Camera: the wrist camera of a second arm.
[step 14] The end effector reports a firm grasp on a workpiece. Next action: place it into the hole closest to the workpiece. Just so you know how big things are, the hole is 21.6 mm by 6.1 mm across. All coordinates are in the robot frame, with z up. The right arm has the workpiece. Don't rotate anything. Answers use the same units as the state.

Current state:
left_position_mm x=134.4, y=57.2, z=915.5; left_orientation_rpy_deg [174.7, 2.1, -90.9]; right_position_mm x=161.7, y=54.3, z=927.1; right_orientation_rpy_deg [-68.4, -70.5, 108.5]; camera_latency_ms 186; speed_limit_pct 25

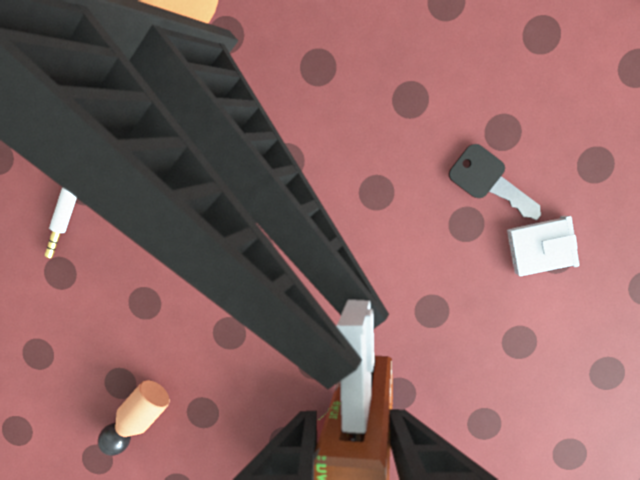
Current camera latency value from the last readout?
186 ms

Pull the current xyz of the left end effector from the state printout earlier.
x=134.4, y=57.2, z=915.5

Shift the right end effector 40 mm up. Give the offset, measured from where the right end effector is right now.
x=0.0, y=0.0, z=40.0
